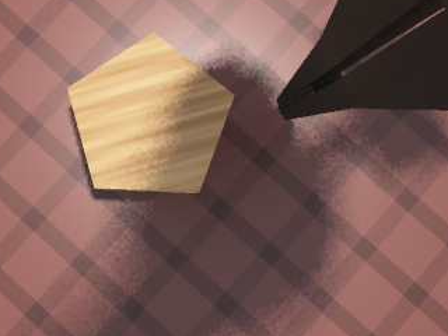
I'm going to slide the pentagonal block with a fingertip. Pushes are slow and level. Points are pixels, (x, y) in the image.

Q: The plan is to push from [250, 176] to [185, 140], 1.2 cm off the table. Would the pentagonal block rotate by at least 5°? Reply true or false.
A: false
